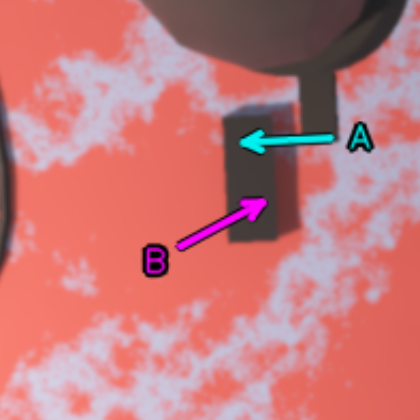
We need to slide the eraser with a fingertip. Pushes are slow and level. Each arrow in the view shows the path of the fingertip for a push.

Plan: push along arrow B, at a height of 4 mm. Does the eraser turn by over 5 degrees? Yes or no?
Yes
